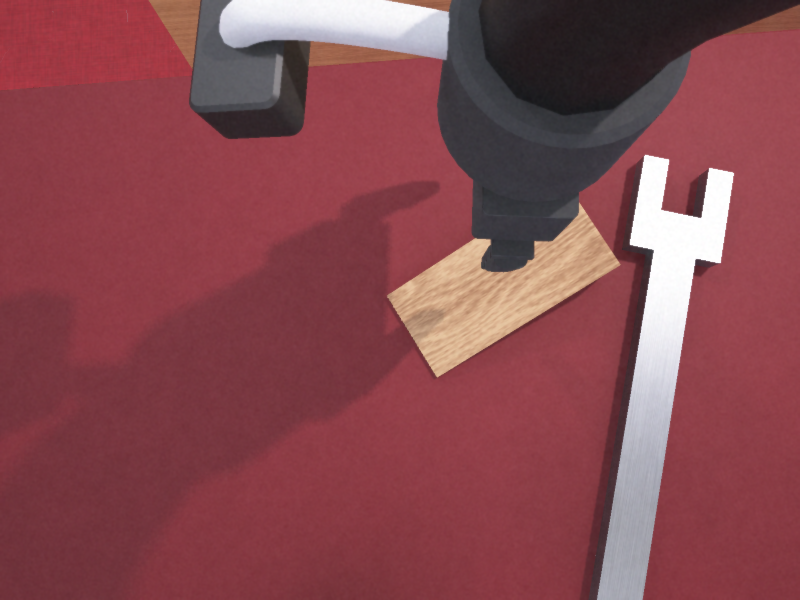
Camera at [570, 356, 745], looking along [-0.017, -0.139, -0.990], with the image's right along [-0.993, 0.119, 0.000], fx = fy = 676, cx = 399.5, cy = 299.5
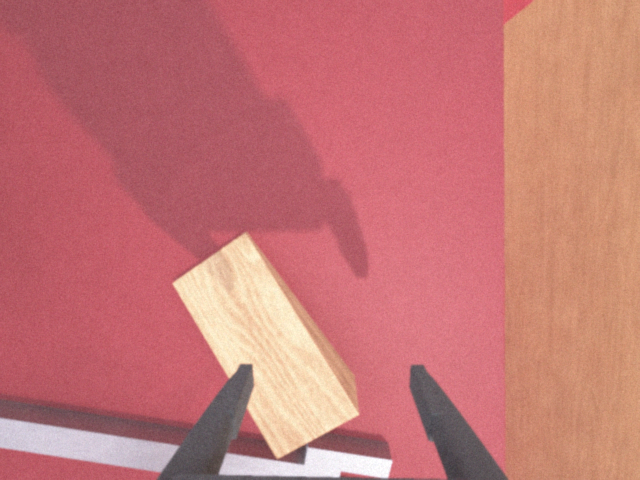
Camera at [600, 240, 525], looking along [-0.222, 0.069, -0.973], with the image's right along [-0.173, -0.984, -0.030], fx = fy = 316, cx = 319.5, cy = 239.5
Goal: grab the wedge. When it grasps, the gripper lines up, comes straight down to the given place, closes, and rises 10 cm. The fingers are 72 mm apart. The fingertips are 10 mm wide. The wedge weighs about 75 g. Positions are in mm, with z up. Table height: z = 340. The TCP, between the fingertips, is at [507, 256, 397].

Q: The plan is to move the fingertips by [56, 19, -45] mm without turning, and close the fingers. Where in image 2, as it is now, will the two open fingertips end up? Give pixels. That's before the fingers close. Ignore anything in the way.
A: [218, 242] and [345, 242]

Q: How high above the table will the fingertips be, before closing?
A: 12 mm

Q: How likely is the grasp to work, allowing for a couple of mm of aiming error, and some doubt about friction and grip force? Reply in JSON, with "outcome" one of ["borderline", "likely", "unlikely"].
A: {"outcome": "unlikely"}
